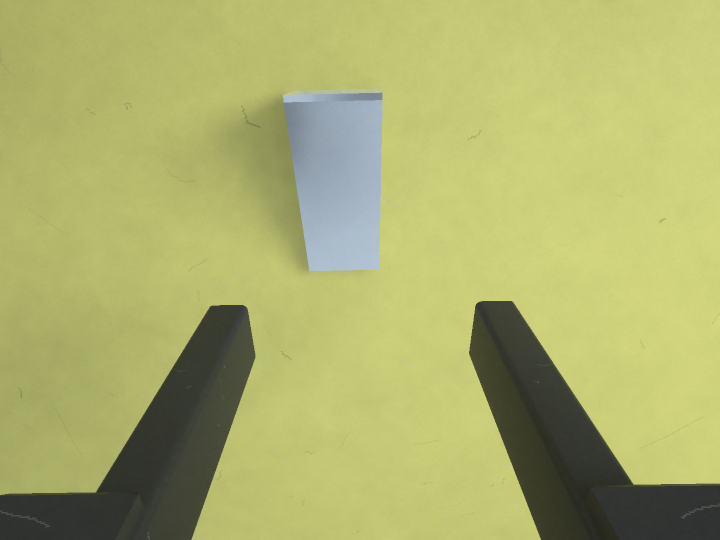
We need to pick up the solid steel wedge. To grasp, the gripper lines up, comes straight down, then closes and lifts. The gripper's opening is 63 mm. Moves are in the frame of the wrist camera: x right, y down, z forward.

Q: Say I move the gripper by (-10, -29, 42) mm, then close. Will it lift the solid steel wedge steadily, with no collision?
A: Yes
